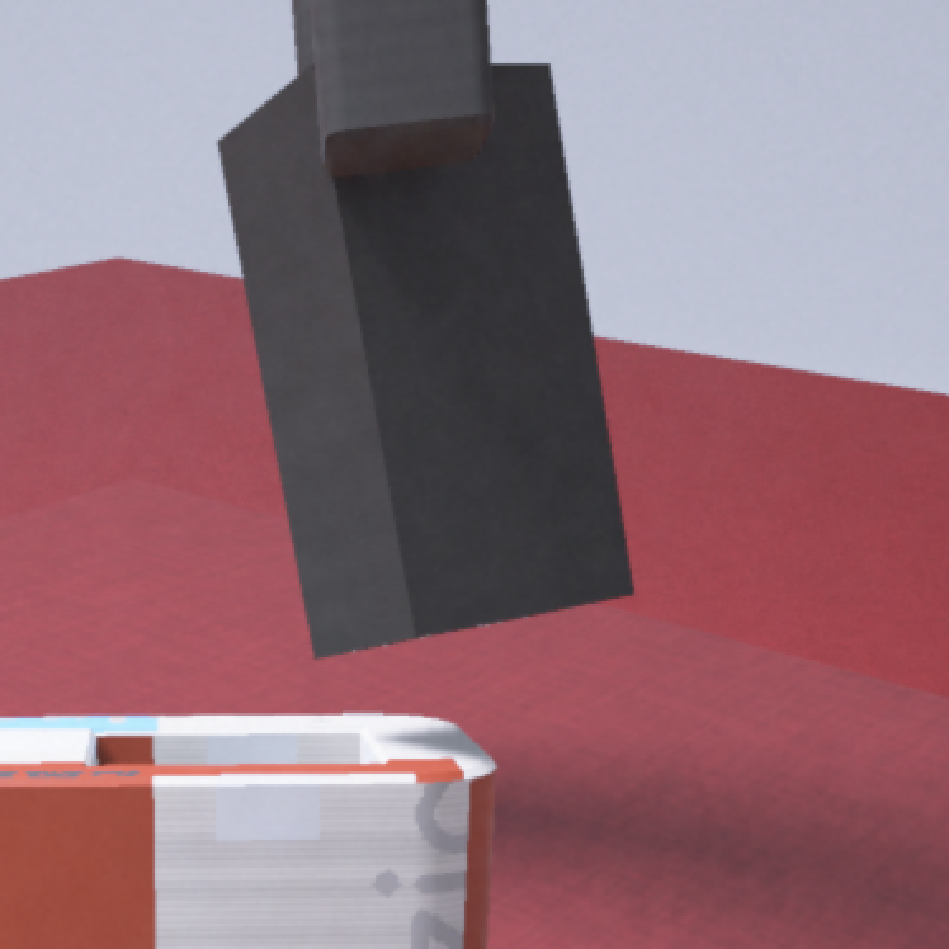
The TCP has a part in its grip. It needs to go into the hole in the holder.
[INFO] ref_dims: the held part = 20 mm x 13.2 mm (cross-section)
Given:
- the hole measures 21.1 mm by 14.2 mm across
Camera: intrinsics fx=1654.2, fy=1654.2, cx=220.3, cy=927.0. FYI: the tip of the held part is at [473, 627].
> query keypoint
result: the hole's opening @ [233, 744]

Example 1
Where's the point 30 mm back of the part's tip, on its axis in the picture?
[400, 210]
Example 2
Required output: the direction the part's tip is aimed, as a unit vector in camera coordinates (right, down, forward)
[0.19, 0.97, 0.14]
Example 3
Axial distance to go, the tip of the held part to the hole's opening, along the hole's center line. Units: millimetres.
9 mm
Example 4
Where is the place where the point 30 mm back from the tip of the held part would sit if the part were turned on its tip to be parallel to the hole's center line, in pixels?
[491, 188]
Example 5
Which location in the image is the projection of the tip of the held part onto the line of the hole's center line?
[233, 628]
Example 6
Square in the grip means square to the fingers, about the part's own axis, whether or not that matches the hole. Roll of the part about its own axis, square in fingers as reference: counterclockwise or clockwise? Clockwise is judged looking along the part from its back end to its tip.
Counterclockwise
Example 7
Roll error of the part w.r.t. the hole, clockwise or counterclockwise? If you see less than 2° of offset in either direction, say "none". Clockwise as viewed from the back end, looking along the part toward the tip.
Counterclockwise
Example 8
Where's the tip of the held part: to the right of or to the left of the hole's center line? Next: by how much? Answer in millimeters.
Right, 18 mm
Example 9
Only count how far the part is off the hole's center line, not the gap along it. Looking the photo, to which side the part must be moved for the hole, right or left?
Left
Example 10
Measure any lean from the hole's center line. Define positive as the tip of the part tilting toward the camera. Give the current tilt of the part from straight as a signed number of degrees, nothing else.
8
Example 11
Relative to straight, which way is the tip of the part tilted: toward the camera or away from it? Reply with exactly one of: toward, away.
toward
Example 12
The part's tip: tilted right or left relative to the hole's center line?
Right
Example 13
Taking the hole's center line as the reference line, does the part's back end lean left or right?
Left
